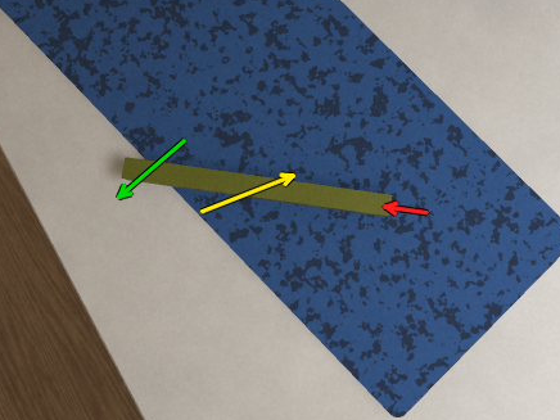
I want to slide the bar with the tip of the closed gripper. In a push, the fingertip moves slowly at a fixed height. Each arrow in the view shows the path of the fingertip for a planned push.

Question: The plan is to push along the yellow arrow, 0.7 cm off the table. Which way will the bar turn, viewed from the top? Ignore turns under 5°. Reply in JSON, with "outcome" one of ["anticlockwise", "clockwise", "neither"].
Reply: {"outcome": "neither"}
